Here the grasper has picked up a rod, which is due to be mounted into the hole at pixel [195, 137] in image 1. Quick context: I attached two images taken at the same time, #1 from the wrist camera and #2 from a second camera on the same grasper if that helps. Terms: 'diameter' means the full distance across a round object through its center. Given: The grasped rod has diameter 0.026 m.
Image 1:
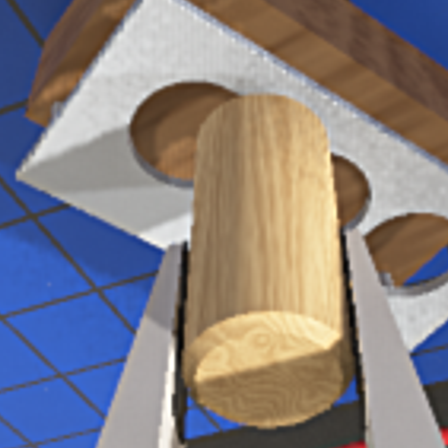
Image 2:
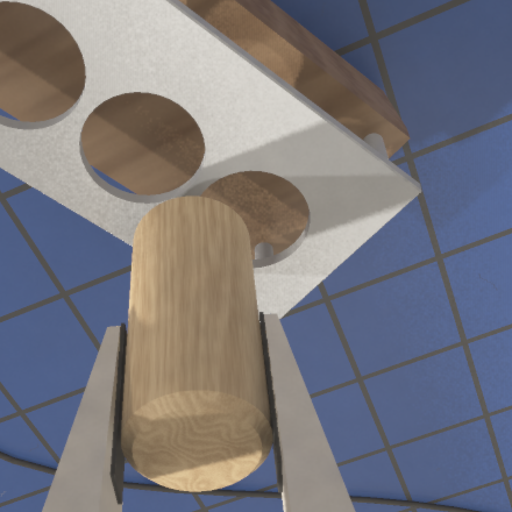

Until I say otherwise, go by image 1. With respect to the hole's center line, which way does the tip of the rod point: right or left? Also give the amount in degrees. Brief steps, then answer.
Tip at (262, 143)
50 mm back along its center line: (267, 329)
If it were straight, that would be at (282, 328)
The difference has a component of 14.7 px left
At about 6.34 px/mm, that's 14.7 / 6.34 = 2.3 mm
Its tail end leans asin(2.3 / 50) = 3° that way, so its tip points right
Answer: Right, 3°
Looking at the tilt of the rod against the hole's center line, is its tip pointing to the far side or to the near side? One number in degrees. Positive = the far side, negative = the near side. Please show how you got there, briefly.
If it were straight, the rod would be seen about 36° from end-on
It's seen about 36° from end-on
Its tail end leans 36 - 36 = 0°
Answer: 0
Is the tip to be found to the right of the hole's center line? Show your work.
Tip at (262, 143), hole at (195, 137)
Gap along the axis ≈ 5.1 mm
Pushed straight in, it lands at (261, 128)
Its miss has a component of 66.4 px right
Scale that way ≈ 4.96 px/mm
Offset = 66.4 / 4.96 = 13.4 mm
Answer: Yes
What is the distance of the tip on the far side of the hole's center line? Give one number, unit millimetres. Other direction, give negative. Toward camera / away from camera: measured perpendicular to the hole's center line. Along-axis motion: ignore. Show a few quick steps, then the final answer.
Image 1: tip at (262, 143), hole at (195, 137)
Image 2: tip at (191, 240), hole at (251, 221)
Let g be the gap along the axis, d the offset away from image 1's camera, and s the offset to the right in image 1
s ≈ 13.4 mm
In image 1 it looks 1.1 mm out along the axis: 0.58 g + 0.82 d - 0.05 s = 1.1
In image 2 it looks 3.5 mm out along the axis: 0.57 g - 0.82 d - 0.05 s = 3.5
Solving: g = 5.2 mm, d = -1.5 mm
Answer: -1.5
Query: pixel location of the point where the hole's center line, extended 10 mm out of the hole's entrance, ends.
(195, 167)
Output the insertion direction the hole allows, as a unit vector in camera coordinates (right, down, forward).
[-0.08, -0.66, 0.75]
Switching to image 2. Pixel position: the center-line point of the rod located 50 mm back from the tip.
(196, 405)
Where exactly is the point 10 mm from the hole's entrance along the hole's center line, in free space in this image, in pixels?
(252, 248)
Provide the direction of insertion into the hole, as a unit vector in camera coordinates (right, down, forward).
[0.01, -0.66, 0.75]
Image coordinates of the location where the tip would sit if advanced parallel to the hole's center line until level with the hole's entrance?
(192, 226)
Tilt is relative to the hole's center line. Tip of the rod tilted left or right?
Left
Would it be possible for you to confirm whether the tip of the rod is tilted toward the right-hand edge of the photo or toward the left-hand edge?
It is tilted toward the left-hand edge.
